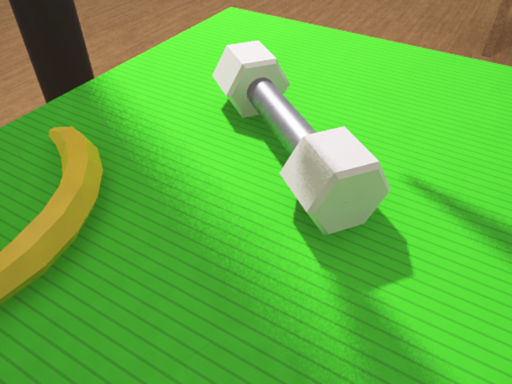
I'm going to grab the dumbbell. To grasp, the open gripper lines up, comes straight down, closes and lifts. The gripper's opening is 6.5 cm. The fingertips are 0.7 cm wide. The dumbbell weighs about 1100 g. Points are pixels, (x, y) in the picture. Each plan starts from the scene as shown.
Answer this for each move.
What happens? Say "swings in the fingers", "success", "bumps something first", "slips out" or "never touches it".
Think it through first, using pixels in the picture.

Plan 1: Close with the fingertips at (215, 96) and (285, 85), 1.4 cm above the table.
Way in: clear.
The fingers overlap it by 3.5 cm from their tips.
Width at the pads: 5.7 cm
Once gripped, the pads press on it head-on.
Weight: about 1100 g
Center of mass: (285, 122), 7.2 cm horizontally from the middle of where it's gripped
That's more twist than the pads can resist.
Answer: swings in the fingers

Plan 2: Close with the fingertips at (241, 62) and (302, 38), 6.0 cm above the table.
Way in: clear.
Between the pads: nothing. They close 1.0 cm short of it.
Answer: never touches it
